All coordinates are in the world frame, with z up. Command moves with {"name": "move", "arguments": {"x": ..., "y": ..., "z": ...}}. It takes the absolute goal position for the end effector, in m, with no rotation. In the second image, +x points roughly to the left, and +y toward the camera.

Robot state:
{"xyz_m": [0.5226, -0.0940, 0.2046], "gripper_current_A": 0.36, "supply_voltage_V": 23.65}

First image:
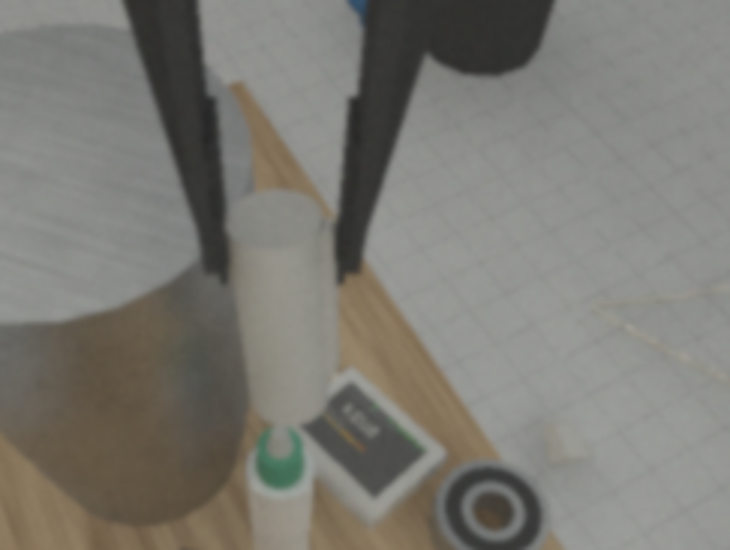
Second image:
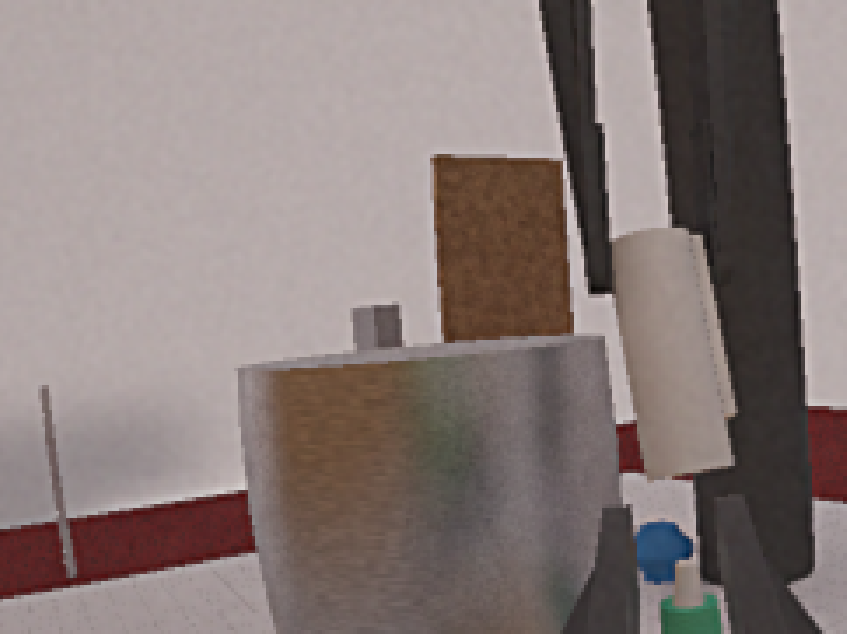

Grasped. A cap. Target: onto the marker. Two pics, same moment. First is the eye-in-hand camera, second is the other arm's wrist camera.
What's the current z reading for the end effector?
0.2046 m
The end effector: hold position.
{"name": "move", "arguments": {"x": 0.5226, "y": -0.0940, "z": 0.2046}}
